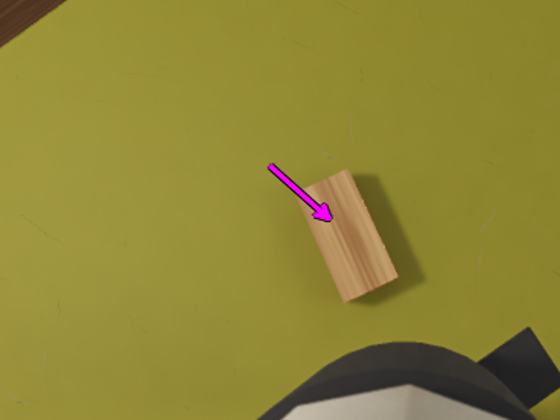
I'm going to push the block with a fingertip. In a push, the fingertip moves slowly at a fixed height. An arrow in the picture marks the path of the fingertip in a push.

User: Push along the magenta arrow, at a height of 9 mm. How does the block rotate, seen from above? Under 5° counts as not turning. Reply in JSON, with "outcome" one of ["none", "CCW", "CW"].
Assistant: {"outcome": "none"}
